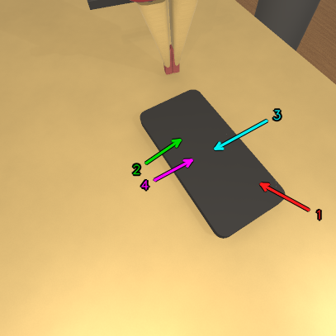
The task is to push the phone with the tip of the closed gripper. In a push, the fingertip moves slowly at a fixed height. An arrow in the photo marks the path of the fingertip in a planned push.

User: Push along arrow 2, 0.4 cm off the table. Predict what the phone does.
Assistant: It slides, and turns clockwise by about 20° (seen from above).
